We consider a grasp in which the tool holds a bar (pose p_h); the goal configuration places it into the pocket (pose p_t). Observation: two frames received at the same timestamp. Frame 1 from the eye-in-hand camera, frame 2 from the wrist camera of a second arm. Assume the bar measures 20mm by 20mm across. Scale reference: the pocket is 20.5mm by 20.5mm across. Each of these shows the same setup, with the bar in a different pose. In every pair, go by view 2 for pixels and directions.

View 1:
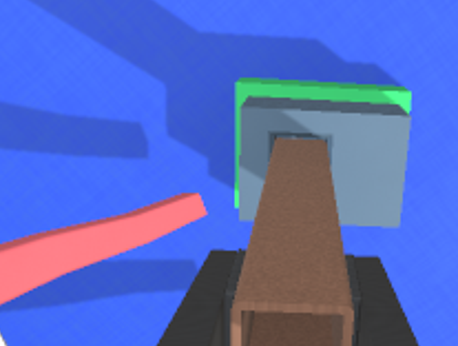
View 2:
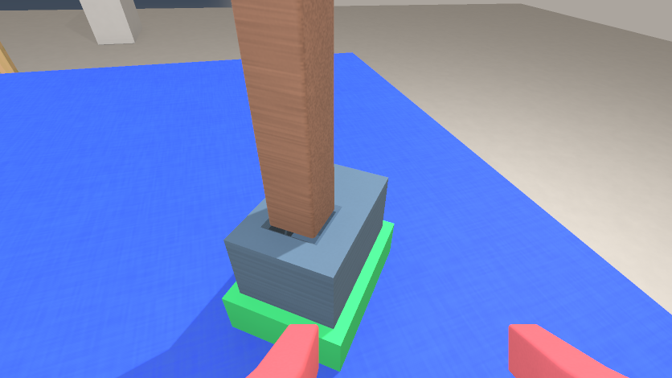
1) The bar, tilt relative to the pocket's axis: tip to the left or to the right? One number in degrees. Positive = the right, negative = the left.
0

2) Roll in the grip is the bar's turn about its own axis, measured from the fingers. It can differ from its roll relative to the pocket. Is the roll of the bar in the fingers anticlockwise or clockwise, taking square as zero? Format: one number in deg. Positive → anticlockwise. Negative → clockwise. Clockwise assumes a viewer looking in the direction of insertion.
0

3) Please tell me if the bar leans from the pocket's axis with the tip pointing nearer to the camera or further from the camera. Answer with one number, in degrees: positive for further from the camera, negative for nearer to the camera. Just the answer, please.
0

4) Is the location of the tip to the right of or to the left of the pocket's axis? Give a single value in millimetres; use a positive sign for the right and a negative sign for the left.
0.0

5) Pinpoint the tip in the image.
[303, 215]

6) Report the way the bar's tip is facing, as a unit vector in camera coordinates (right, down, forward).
[-0.05, 0.77, 0.64]

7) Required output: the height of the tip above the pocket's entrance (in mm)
0.4

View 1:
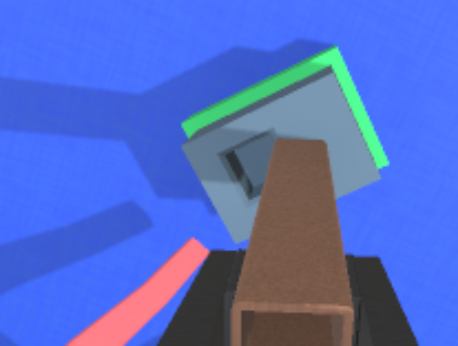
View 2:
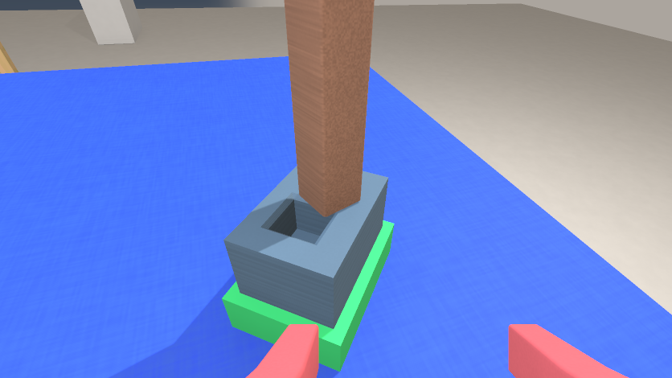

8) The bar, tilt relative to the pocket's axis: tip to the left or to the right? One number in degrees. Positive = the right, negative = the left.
0

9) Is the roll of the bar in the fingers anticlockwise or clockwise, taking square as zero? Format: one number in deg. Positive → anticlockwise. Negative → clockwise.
0

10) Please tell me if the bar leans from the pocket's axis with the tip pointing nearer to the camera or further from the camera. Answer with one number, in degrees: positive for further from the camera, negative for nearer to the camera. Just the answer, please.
-1

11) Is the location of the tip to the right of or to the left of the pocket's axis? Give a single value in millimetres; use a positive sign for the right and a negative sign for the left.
11.6

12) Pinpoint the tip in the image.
[329, 196]

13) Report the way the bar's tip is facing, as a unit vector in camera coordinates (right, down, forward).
[-0.05, 0.78, 0.62]

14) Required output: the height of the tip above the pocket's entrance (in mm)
1.1

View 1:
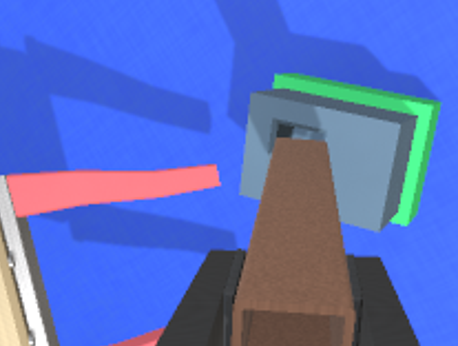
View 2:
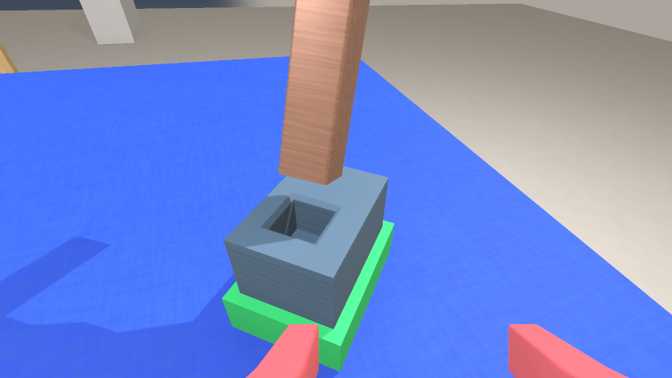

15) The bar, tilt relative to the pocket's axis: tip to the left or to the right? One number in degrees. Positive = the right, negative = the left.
-11

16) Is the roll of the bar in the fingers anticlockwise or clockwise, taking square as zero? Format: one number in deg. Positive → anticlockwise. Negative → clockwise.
-2

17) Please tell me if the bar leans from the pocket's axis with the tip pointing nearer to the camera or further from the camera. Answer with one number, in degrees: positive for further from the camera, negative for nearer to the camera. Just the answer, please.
-20

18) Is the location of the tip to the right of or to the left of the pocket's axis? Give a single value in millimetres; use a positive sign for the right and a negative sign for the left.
4.5

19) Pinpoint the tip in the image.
[311, 174]

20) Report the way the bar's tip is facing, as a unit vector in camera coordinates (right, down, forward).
[-0.17, 0.93, 0.31]

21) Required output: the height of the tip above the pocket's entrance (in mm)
15.5

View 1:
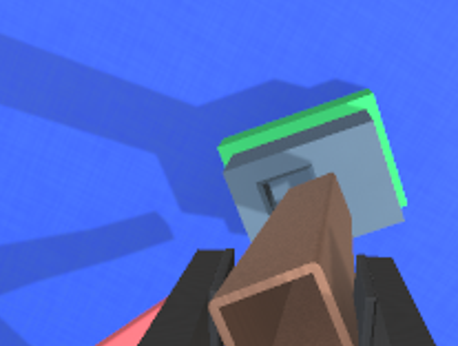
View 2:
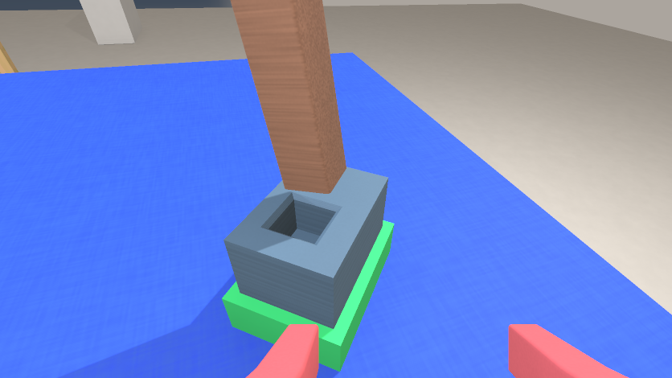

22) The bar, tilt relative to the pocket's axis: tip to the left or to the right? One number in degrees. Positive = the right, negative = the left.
8

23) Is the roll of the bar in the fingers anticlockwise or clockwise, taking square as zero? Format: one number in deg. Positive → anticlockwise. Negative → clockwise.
25

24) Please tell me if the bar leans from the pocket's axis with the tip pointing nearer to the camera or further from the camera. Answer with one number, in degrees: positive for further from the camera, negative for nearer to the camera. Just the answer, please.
-4

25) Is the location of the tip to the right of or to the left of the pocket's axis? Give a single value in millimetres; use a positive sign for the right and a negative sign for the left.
6.4

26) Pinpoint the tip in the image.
[316, 177]

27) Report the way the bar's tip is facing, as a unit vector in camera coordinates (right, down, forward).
[0.10, 0.79, 0.60]

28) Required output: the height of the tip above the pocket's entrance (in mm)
12.9
